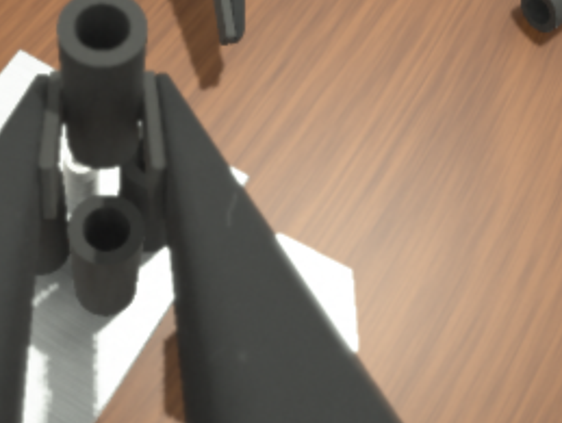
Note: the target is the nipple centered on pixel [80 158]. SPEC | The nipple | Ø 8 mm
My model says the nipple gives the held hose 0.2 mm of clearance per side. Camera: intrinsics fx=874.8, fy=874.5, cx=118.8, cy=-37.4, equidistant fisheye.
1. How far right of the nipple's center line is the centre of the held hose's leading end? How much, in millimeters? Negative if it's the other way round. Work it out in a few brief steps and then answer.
Lower end at (102, 137), nipple at (80, 158)
Gap along the axis ≈ 22.2 mm
Pushed straight on, it lands at (102, 183)
Its miss has a component of 20.9 px right
Scale that way ≈ 4.82 px/mm
Offset = 20.9 / 4.82 = 4.3 mm
Final answer: +4.3
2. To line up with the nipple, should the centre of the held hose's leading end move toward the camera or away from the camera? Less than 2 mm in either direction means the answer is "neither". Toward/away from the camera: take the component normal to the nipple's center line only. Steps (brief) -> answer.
Lower end at (102, 137), nipple at (80, 158)
Gap along the axis ≈ 22.2 mm
Pushed straight on, it lands at (102, 183)
Its miss has a component of 25.3 px toward the camera
Scale that way ≈ 4.39 px/mm
Offset = 25.3 / 4.39 = 5.8 mm
Final answer: away
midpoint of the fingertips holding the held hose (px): (102, 94)
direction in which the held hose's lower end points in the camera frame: [-0.02, 0.60, 0.80]
